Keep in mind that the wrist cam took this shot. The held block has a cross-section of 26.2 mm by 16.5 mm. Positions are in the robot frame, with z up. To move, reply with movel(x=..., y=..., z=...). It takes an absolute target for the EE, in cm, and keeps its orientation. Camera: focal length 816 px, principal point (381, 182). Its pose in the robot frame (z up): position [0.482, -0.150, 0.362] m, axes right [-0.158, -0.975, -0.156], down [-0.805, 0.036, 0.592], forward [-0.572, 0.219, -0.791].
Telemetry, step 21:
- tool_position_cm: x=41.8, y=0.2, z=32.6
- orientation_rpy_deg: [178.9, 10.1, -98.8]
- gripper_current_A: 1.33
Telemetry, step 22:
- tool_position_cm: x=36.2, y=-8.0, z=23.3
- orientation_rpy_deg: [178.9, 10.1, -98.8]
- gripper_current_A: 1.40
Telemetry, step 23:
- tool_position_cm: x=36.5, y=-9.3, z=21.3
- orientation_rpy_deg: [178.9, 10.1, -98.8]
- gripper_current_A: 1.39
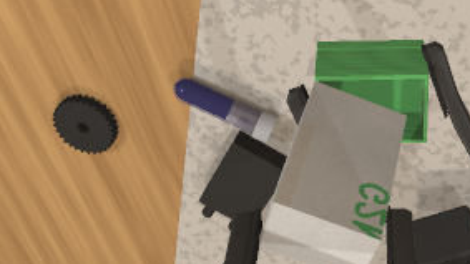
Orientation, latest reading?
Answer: [178.9, 10.1, -98.8]
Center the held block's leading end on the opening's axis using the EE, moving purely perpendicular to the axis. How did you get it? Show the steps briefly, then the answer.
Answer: Now at x=36.5, y=-9.3, z=21.3
Move by x=-0.9, y=-0.4, z=-0.1
x: 36.5 - 0.9 = 35.6
y: -9.3 - 0.4 = -9.7
z: 21.3 - 0.1 = 21.2
=> movel(x=35.6, y=-9.7, z=21.2)
